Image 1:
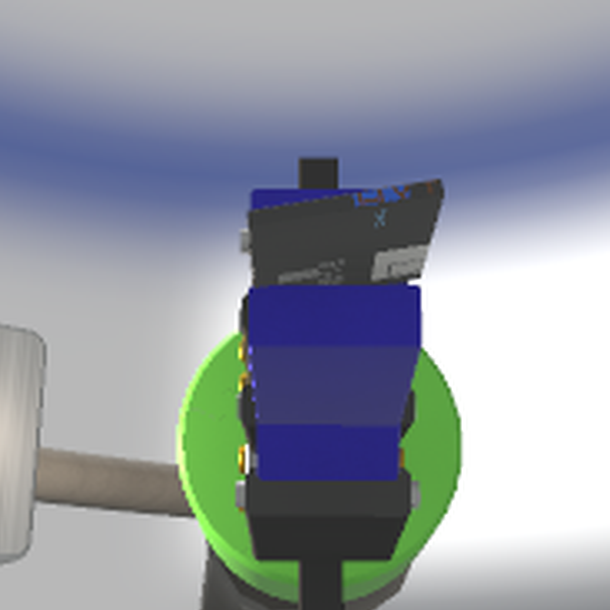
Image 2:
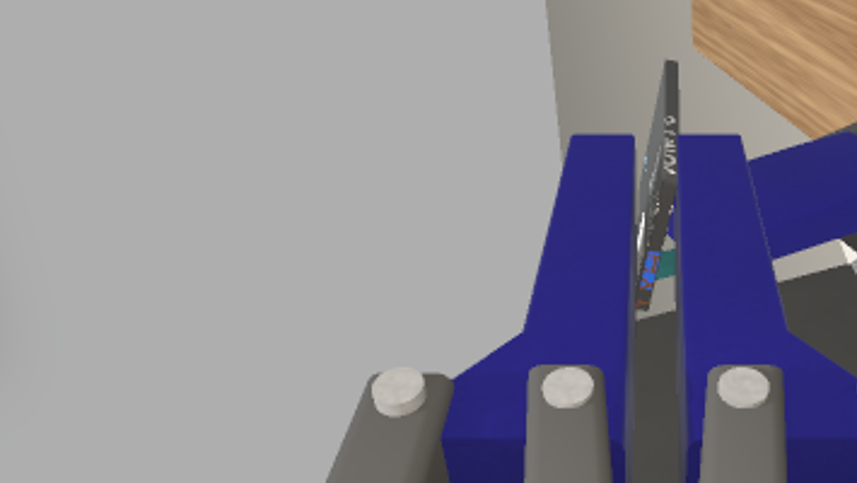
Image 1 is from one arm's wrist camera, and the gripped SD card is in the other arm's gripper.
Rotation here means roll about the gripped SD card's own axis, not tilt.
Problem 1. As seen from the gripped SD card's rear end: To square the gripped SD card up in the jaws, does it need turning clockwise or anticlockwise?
Anticlockwise
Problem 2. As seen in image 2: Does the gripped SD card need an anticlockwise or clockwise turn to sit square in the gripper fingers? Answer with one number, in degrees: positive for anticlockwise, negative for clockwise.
10
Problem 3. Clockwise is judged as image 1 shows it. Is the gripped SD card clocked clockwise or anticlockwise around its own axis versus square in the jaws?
Anticlockwise
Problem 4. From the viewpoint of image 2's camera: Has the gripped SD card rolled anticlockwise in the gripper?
No
